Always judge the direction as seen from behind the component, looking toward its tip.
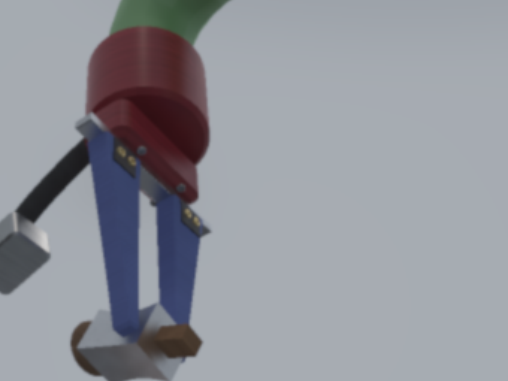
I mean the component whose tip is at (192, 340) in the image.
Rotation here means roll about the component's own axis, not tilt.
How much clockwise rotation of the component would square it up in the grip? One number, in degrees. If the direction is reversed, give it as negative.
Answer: +12
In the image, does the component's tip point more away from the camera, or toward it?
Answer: Toward
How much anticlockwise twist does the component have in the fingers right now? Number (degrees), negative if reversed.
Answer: +12
